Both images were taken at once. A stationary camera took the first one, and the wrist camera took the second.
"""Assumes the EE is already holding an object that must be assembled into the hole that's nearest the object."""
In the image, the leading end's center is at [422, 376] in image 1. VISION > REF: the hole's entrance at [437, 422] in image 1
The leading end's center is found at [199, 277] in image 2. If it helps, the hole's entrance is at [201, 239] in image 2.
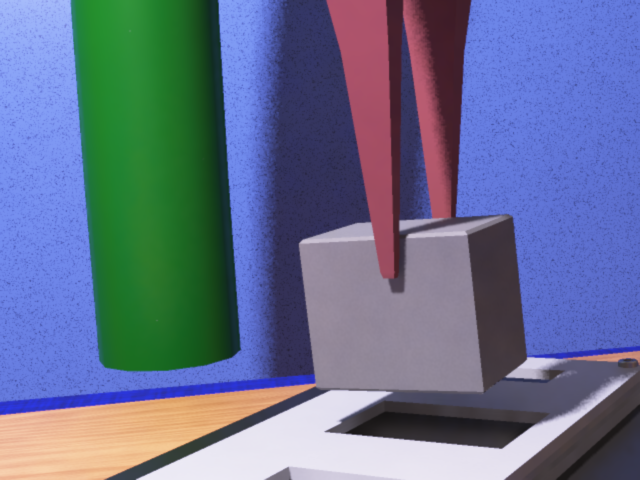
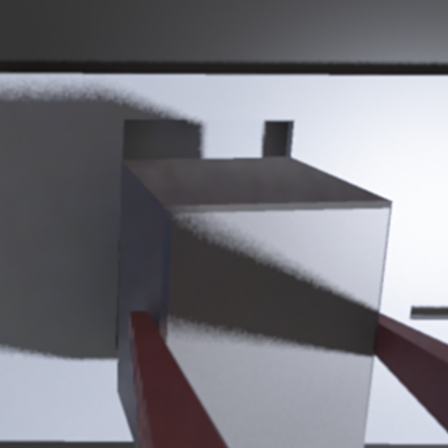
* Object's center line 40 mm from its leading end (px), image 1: [408, 244]
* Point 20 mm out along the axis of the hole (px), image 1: [433, 355]
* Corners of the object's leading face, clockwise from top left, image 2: [125, 163], [284, 160], [266, 380], [120, 384]
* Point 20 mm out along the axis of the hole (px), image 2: [222, 262]
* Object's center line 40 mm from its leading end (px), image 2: [258, 350]
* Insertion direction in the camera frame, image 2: [0.01, -0.24, 0.97]
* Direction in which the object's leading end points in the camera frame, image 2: [-0.03, -0.27, 0.96]
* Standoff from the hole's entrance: 13 mm
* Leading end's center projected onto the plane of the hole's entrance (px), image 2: [187, 261]
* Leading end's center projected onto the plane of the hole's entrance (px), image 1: [425, 418]
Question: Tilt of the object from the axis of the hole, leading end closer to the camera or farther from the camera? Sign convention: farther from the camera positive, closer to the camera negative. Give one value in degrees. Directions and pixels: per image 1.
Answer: 1
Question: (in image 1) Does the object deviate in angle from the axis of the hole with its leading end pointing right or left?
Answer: Right
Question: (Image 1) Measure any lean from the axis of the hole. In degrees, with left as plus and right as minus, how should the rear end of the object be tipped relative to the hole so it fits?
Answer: -3°
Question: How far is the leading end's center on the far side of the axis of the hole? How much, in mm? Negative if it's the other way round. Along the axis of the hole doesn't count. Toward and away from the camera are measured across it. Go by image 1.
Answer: 5
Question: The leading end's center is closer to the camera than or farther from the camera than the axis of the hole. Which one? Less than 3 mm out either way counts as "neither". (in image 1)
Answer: Farther
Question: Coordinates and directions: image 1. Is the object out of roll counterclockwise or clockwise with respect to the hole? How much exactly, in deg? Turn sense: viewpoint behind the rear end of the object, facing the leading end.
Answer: Counterclockwise, 1°
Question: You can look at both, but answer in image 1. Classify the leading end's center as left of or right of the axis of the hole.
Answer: Left
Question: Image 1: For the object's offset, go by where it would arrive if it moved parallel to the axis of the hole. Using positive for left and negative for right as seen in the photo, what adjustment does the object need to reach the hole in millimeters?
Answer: -4 mm
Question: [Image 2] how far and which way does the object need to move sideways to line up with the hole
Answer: 3 mm right
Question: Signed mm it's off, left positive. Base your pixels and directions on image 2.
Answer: 3 mm
